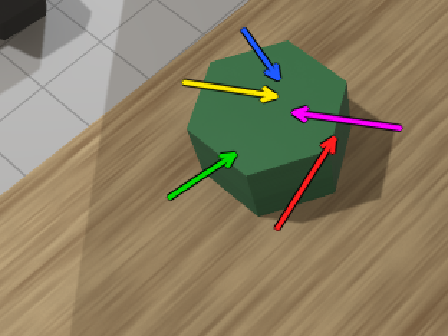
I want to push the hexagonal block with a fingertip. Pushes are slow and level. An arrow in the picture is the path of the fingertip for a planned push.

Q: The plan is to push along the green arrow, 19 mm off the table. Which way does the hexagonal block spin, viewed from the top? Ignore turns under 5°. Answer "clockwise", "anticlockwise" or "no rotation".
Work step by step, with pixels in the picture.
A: The push goes from [169, 197] to [234, 154].
In the picture, it goes mostly right.
The center of mass is at [273, 128].
The push's line passes through the center of mass.
Pushing right, through the center of mass, slides it with almost no turn.
Answer: no rotation
